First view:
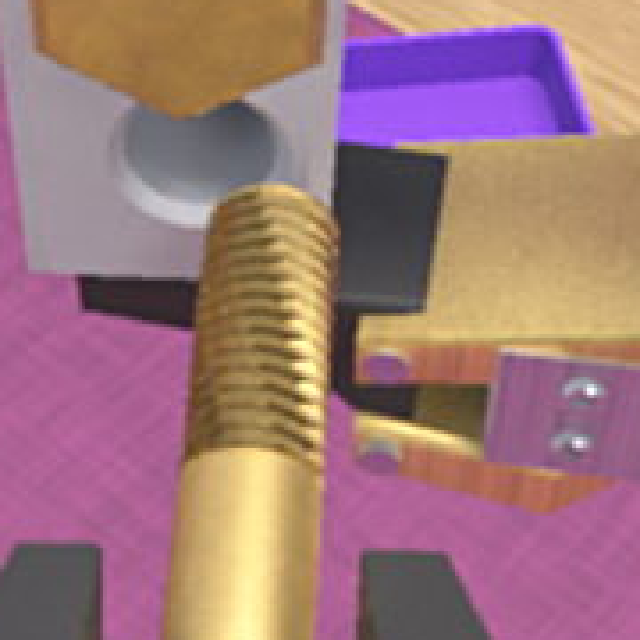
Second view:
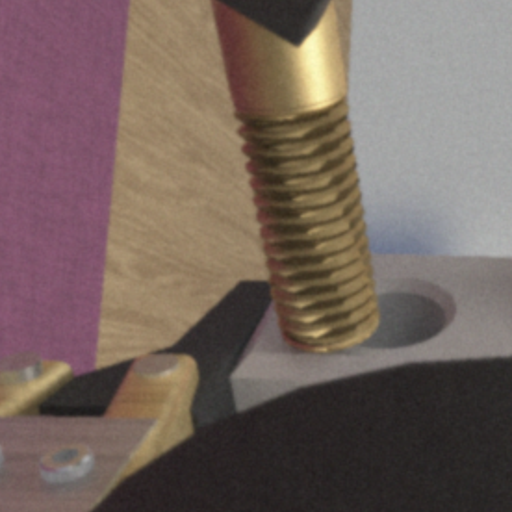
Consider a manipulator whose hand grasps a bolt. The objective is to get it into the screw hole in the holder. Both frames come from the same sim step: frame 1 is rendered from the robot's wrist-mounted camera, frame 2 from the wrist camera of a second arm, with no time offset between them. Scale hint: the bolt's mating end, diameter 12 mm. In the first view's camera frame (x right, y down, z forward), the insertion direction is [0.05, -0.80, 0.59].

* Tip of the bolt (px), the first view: (272, 227)
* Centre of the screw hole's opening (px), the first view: (199, 159)
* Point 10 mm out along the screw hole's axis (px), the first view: (192, 242)
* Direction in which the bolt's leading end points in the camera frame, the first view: [0.08, -0.83, 0.55]
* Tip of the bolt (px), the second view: (330, 327)
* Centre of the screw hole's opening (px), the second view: (392, 311)
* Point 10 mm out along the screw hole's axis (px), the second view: (385, 241)
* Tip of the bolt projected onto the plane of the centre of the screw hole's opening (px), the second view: (332, 339)
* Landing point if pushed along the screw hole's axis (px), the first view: (272, 212)
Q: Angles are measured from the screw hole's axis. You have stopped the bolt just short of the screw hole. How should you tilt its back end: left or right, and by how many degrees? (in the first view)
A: Right, 2°
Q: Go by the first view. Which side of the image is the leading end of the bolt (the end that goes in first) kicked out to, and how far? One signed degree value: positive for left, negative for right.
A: -2°
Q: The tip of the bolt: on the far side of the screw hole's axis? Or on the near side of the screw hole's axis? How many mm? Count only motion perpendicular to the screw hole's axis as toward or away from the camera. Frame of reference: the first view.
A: 5.8 mm to the far side
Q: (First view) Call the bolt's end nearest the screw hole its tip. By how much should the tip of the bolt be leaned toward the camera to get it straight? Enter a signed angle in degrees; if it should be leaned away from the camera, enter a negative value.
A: -3°
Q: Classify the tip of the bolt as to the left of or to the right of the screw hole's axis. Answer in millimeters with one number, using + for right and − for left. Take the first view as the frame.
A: 6.8
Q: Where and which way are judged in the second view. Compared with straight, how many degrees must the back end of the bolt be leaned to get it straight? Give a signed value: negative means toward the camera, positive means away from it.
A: -3°
